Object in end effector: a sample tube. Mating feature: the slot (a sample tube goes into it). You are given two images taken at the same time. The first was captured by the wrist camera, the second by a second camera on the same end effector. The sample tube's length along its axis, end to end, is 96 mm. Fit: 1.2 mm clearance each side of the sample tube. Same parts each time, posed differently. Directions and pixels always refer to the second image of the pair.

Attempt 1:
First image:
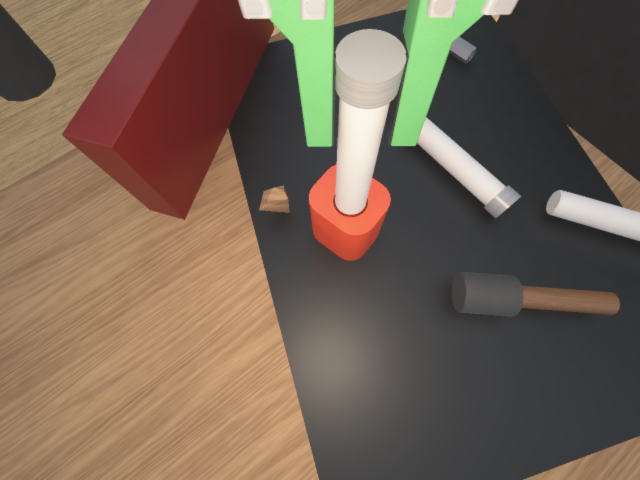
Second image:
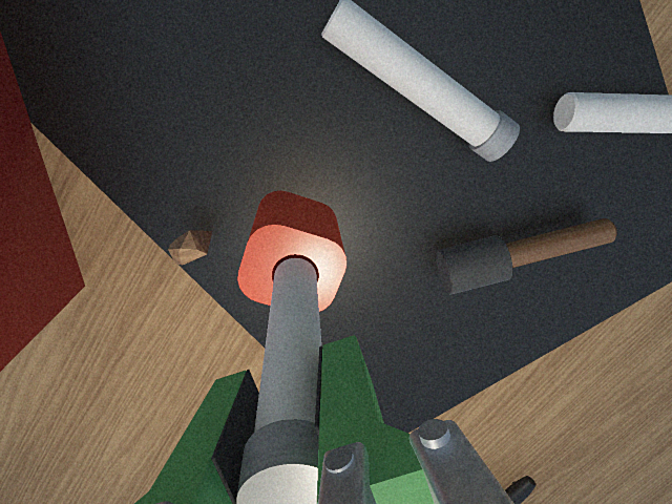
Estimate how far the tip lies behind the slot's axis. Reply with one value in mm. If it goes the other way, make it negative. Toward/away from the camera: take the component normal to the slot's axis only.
0.0

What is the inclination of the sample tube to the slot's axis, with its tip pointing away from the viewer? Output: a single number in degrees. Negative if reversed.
0.0
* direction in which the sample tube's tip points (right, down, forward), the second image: [-0.09, -0.41, 0.91]

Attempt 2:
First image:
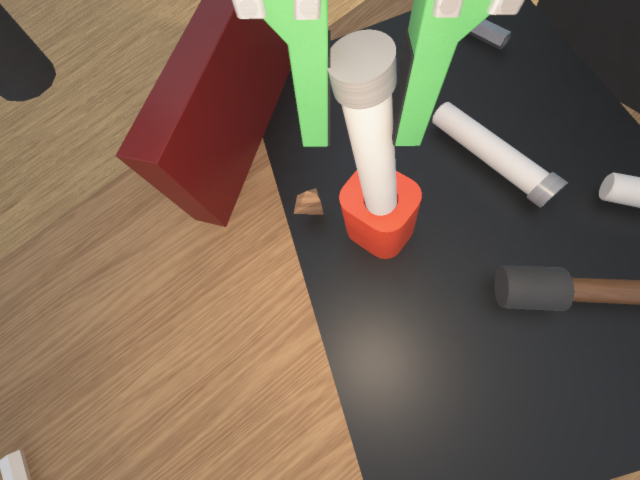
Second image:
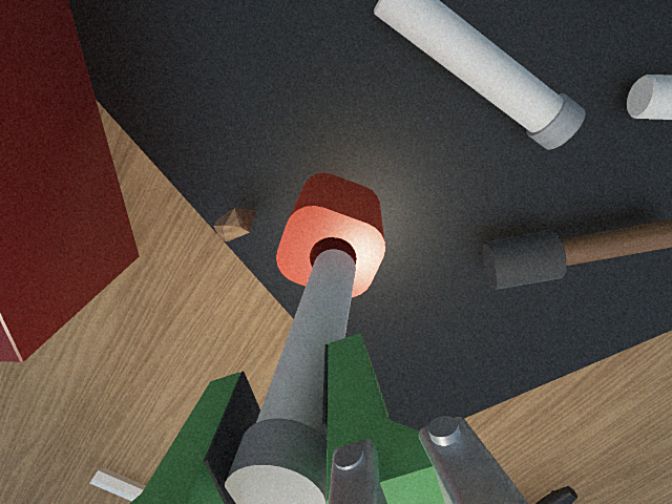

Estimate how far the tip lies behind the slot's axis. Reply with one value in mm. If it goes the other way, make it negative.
2.7

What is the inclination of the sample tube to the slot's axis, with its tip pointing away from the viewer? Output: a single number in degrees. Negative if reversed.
-1.3
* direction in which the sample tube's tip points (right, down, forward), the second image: [0.11, -0.45, 0.89]
